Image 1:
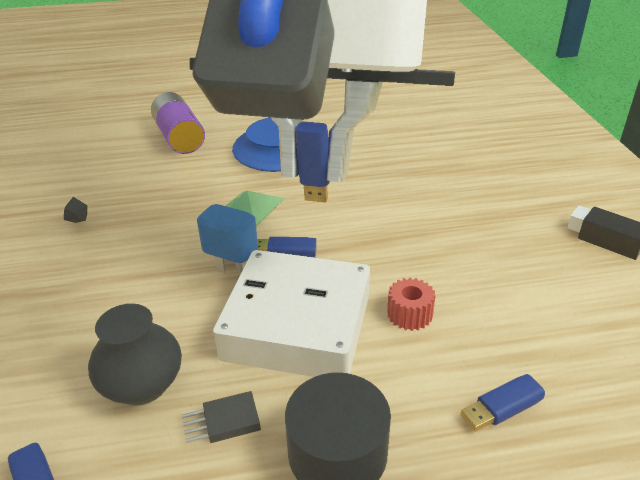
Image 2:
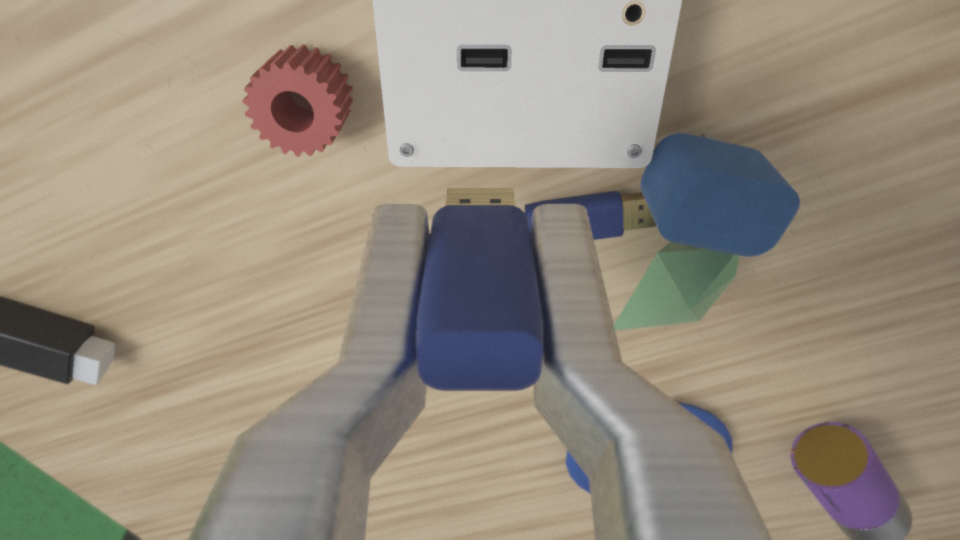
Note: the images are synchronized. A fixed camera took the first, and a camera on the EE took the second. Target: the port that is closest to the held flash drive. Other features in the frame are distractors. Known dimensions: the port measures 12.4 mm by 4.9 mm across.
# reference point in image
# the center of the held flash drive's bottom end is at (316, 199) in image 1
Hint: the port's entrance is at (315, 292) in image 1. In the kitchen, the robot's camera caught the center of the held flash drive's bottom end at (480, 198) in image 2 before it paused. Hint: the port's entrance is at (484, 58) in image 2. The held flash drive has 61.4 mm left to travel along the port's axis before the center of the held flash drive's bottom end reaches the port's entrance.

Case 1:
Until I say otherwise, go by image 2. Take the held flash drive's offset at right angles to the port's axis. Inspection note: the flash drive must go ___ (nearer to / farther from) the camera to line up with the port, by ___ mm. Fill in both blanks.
Nearer to, 7.3 mm

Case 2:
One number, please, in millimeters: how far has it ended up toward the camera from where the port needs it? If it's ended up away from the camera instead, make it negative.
-7.3 mm

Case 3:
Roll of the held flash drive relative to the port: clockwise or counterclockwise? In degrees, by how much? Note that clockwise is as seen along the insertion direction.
0.0°

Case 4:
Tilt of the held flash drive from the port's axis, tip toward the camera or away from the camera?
away

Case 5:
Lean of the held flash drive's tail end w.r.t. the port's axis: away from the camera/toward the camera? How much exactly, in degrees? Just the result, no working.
4.0° toward
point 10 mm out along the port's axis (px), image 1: (315, 279)
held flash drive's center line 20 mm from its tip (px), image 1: (314, 168)
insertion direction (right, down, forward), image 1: [0.02, 0.79, 0.61]
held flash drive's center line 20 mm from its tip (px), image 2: (480, 255)
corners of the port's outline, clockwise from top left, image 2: (460, 48), (508, 48), (507, 67), (460, 67)
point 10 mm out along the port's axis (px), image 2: (483, 70)
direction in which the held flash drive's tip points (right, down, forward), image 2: [0.00, -0.54, 0.84]
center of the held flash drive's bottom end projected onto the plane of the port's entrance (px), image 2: (483, 85)
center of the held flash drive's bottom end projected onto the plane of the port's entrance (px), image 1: (318, 284)
